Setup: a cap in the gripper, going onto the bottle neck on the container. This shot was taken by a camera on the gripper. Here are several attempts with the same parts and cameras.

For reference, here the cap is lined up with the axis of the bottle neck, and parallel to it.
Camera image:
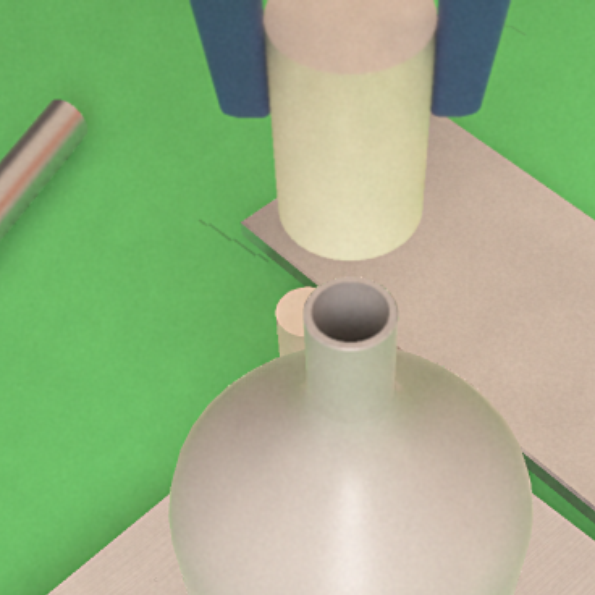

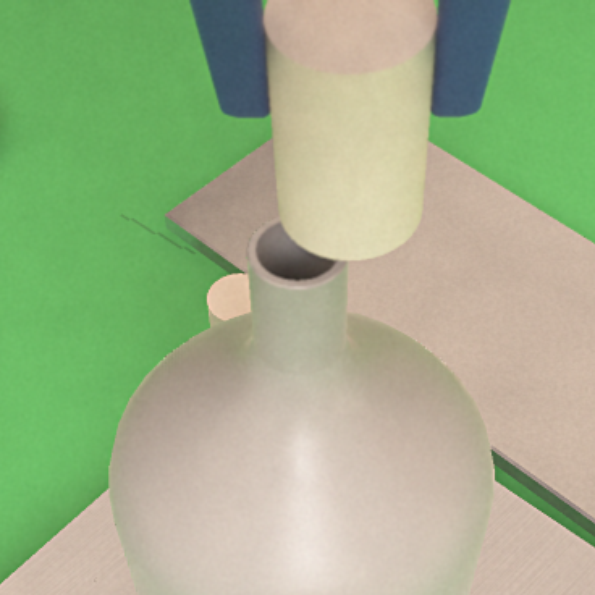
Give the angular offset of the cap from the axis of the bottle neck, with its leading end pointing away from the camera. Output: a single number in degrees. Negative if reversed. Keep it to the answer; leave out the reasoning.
1
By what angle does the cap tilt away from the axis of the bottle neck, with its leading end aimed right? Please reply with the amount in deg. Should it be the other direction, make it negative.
2
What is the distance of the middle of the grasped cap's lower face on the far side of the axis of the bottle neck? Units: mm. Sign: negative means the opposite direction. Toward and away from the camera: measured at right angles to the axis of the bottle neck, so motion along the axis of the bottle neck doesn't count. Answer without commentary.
-0.5

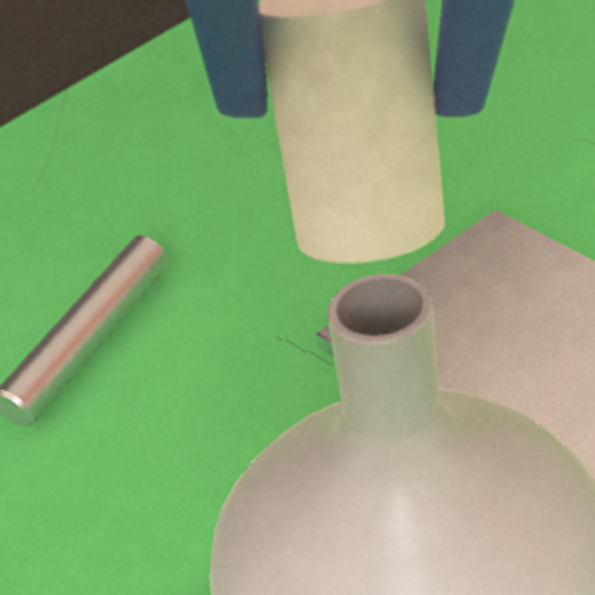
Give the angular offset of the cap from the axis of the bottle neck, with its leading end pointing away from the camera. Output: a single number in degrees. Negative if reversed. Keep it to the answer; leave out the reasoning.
-15
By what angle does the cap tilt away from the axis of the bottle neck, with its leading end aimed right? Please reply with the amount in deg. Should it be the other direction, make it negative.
1
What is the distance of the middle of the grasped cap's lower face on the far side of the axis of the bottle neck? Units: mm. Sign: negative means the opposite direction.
1.5

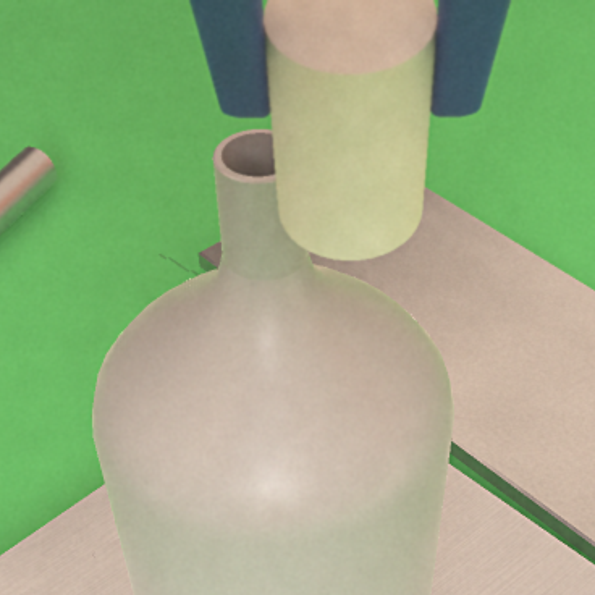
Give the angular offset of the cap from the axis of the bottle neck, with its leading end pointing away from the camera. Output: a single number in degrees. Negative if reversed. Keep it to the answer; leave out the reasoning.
9
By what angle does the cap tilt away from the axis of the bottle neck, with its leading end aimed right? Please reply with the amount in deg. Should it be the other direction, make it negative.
1
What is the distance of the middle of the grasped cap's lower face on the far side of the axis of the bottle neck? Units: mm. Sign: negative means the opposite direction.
-21.6

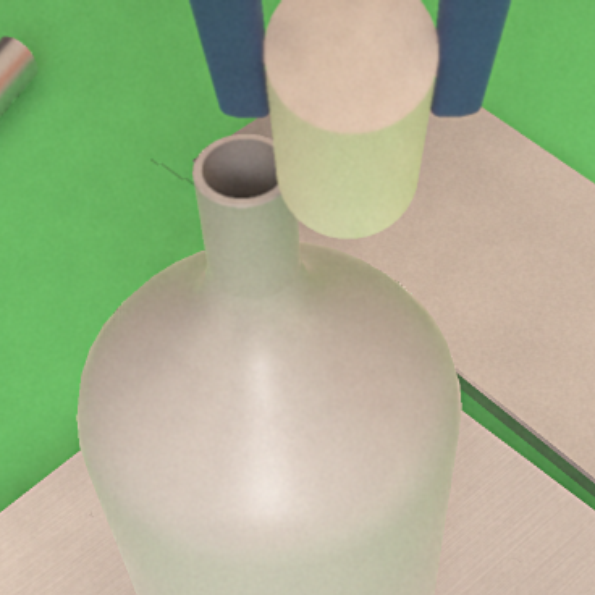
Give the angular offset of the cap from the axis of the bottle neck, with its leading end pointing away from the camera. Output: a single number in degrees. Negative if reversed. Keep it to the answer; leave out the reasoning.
21
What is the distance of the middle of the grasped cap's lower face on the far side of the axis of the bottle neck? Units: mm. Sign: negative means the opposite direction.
-4.3

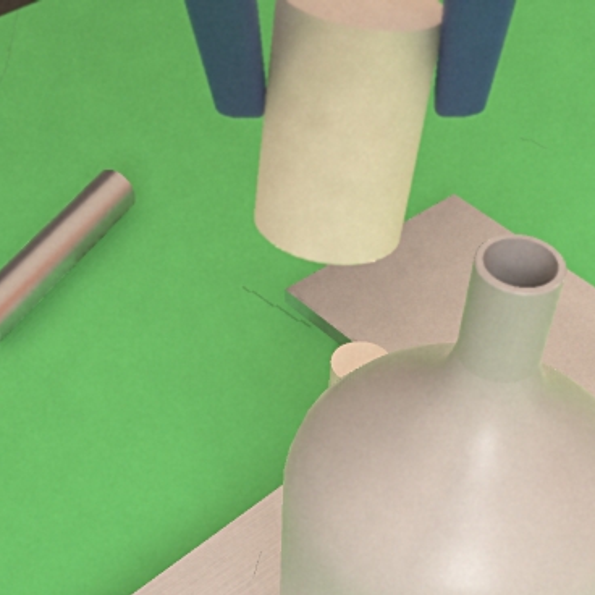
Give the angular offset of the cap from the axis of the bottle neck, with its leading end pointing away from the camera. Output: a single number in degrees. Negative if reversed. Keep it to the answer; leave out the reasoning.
-10
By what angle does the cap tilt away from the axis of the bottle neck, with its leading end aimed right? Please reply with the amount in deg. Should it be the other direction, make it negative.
-3
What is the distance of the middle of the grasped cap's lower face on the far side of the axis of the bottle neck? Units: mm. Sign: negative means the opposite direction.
-16.6

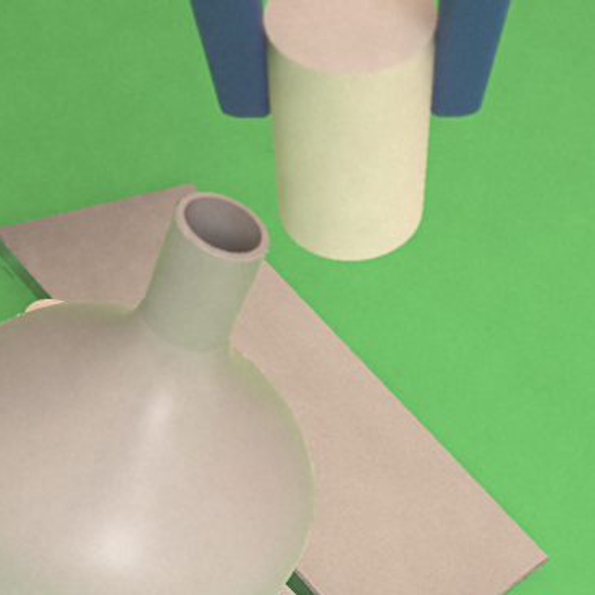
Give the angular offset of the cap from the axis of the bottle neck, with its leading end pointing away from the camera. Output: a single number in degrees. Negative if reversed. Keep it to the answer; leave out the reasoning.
15
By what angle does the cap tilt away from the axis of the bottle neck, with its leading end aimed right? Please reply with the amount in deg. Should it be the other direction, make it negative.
20
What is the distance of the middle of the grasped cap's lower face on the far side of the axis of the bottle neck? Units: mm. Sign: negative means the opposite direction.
-4.1

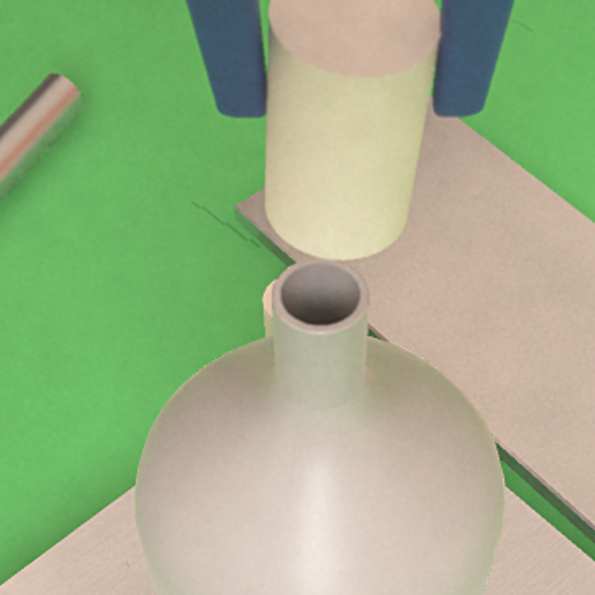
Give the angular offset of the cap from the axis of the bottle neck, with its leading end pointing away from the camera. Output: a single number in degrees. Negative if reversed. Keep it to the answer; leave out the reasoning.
1
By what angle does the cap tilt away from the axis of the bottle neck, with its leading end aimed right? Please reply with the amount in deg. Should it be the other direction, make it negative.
-4
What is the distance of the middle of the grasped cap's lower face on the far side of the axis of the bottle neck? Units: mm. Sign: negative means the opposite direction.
0.6
